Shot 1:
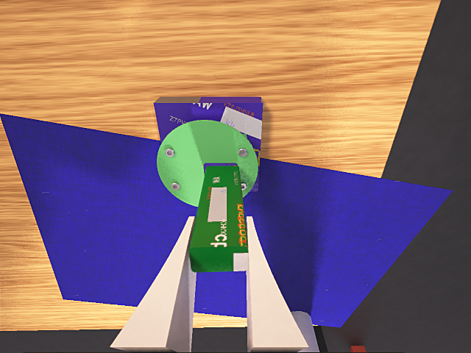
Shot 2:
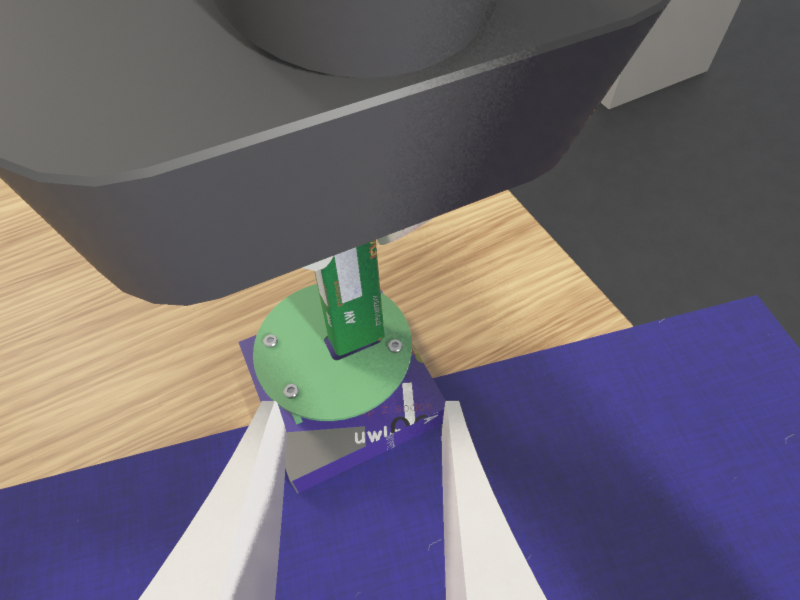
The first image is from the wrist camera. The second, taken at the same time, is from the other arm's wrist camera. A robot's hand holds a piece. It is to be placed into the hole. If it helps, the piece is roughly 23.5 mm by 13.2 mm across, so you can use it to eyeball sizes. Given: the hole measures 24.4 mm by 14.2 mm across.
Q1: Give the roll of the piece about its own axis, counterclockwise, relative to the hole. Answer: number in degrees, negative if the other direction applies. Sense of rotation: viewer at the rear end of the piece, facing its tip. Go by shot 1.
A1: 0
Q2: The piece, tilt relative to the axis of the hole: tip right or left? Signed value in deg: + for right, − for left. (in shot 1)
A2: -1
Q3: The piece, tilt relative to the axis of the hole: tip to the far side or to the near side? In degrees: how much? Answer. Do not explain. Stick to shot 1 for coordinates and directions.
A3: 7° to the far side
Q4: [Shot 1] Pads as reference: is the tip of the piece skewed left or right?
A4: Left
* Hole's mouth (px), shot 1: (220,171)
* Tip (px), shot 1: (222,174)
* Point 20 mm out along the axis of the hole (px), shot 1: (219,187)
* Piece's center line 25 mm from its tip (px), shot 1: (222,191)
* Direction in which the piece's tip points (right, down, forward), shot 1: [-0.04, -0.42, 0.91]
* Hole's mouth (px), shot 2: (352,339)
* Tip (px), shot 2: (356,336)
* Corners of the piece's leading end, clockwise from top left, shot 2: (326,335), (374,317), (386,337), (337,356)
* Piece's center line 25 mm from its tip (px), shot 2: (350,299)
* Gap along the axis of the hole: 2.7 mm
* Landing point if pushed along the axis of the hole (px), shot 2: (356,339)
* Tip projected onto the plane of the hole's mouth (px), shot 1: (223,172)
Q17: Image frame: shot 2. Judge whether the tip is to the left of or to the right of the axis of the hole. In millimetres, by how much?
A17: 1.7 mm right
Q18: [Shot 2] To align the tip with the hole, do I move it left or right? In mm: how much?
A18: 1.7 mm left
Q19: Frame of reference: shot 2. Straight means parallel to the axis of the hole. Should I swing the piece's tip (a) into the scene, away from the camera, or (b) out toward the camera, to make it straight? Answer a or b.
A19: a
